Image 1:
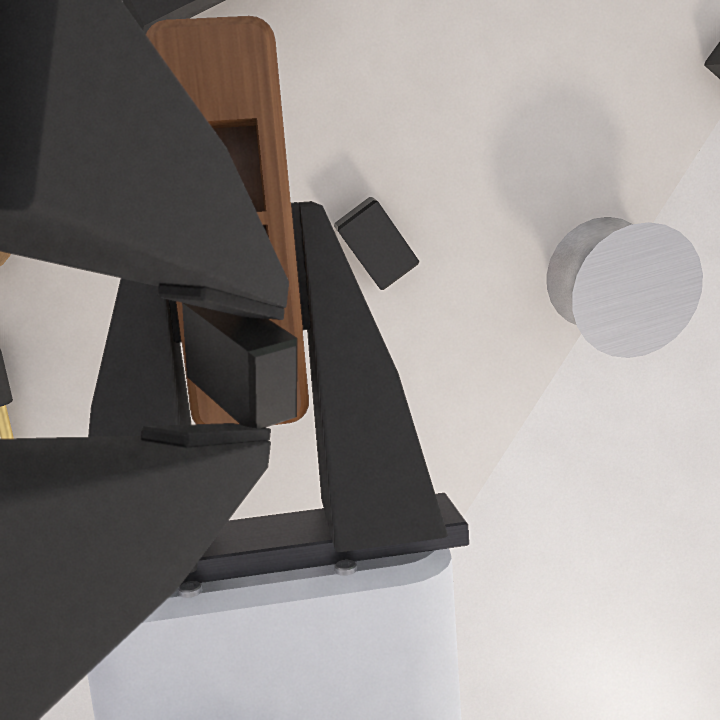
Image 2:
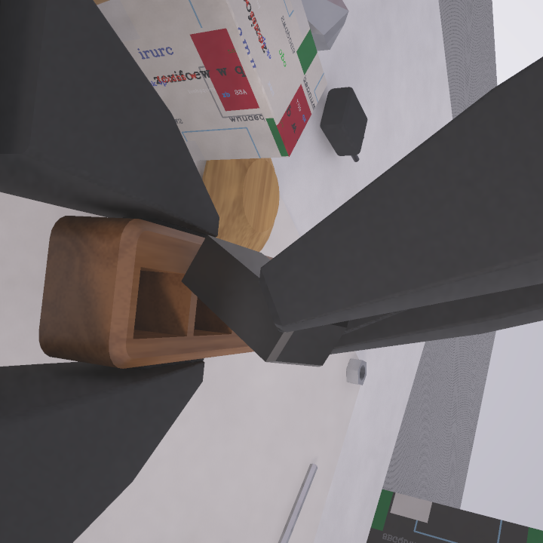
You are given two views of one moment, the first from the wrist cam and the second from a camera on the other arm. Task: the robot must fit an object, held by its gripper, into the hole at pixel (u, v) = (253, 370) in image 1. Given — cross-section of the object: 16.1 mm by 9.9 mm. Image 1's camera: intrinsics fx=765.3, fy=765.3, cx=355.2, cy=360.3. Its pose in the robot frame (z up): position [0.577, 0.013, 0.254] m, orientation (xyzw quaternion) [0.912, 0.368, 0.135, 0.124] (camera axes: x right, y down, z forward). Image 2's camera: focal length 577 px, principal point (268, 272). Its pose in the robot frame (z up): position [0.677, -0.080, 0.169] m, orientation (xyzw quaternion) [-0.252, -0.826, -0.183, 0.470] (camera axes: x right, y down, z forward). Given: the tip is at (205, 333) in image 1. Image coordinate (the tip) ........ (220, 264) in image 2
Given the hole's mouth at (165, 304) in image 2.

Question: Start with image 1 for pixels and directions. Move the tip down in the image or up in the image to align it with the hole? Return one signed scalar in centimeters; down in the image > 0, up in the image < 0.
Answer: 0.90

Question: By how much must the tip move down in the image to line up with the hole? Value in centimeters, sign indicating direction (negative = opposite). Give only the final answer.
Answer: 0.90

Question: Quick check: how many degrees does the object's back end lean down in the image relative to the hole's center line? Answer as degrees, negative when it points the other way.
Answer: 14.2

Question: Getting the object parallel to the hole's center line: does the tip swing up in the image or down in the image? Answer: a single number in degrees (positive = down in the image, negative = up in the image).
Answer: 14.2

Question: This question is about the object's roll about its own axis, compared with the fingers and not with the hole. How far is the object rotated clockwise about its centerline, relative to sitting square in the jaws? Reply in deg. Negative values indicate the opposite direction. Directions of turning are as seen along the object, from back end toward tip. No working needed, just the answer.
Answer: -21.3

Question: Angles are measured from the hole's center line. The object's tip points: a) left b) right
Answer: a

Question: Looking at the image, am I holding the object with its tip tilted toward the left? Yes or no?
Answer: Yes

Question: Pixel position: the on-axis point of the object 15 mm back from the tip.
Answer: (243, 362)

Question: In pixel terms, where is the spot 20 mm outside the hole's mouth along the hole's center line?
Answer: (254, 392)

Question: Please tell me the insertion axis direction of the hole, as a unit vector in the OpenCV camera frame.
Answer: [-0.14, -0.19, 0.97]

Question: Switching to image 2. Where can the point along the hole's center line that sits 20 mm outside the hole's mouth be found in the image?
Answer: (268, 315)

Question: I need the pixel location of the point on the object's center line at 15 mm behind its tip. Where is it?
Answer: (269, 306)

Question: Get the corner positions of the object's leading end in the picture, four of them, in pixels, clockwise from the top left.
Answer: (205, 237), (253, 253), (234, 287), (184, 275)

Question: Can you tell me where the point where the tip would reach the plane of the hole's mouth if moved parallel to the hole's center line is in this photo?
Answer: (196, 262)

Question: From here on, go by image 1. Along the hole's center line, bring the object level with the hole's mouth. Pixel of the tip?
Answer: (206, 329)

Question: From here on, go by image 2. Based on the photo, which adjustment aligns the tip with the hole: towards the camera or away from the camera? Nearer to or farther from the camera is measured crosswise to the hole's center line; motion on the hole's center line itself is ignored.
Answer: Towards

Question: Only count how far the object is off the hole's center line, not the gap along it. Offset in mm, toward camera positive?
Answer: -9.8 mm
